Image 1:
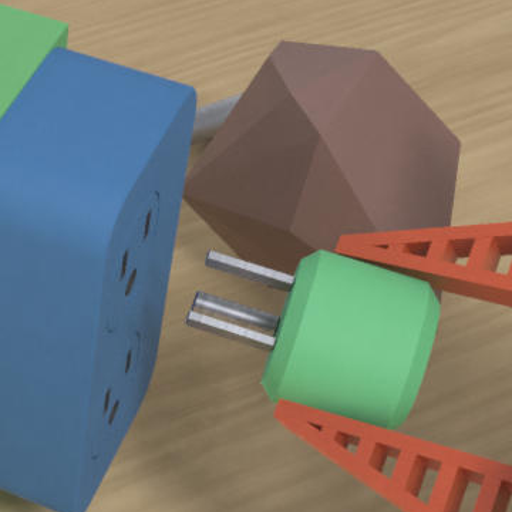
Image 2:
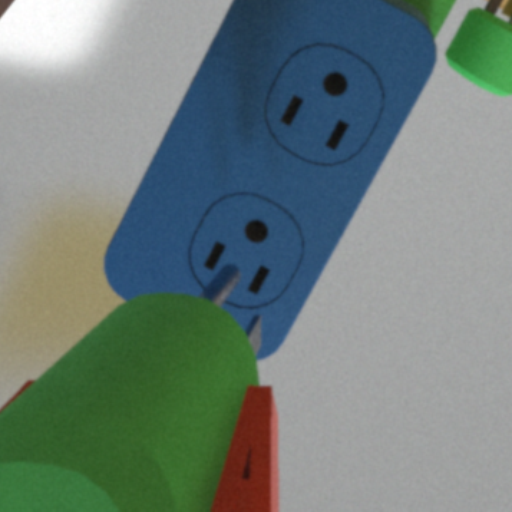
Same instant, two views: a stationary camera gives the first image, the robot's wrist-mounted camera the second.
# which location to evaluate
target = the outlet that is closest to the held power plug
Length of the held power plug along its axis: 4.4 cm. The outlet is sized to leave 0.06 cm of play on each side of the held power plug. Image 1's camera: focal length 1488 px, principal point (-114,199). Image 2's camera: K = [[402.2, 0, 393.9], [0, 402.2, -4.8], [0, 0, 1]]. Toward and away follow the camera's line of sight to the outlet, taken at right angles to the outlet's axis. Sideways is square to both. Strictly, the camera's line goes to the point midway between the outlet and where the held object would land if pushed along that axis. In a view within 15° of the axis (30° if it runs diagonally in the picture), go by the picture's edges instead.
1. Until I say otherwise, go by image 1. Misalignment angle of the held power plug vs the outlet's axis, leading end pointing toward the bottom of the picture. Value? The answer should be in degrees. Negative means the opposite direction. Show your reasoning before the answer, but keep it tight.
Leading end at (195,294)
30 mm back along its center line: (346,342)
If it were straight, that would be at (344,346)
The difference has a component of 4.3 px toward the top of the picture
At about 5.19 px/mm, that's 4.3 / 5.19 = 0.8 mm
Its tail end leans asin(0.8 / 30) = 2° that way, so its leading end points toward the bottom of the picture
Final answer: 2
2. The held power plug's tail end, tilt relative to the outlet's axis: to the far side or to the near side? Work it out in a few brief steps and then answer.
If it were straight, the held power plug would be seen about 81° from end-on
It's seen about 89° from end-on
Its tail end leans 89 - 81 = 8° to the far side, so its leading end points to the near side
Final answer: Far side
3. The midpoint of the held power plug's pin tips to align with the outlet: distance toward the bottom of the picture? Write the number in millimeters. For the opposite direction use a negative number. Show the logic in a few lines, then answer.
Leading end at (195,294), outlet at (133,262)
Gap along the axis ≈ 14.1 mm
Pushed straight in, it lands at (128,270)
Its miss has a component of 9.4 px toward the bottom of the picture
Scale that way ≈ 4.94 px/mm
Offset = 9.4 / 4.94 = 1.9 mm
Final answer: -1.9
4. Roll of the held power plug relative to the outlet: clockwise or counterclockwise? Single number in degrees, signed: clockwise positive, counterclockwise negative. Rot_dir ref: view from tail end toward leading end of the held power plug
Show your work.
Across its leading end, its midline runs from (184,327) to (205,261)
Matched to the outlet, that would run from (186,319) to (203,269)
So it's rolled about 29° counterclockwise
Final answer: -29
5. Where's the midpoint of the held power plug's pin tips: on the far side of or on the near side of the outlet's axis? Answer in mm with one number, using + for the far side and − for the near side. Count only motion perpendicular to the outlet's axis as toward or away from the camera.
-2.0
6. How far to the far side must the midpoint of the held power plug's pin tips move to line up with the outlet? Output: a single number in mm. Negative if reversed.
2.0
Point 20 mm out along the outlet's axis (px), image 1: (228,295)
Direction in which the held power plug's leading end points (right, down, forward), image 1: [-0.93, -0.30, 0.23]
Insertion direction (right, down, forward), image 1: [-0.88, -0.31, 0.36]
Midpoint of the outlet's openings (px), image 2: (245,250)
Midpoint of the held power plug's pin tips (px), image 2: (230,302)
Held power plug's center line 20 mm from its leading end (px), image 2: (171,385)
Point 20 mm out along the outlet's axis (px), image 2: (206,318)
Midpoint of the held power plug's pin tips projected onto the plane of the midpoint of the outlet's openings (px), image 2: (255,256)
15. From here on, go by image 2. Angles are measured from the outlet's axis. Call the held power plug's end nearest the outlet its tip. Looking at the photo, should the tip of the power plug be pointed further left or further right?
It should be pointed further left.
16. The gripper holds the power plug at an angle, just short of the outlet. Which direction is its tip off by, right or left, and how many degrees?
Right, 6 degrees
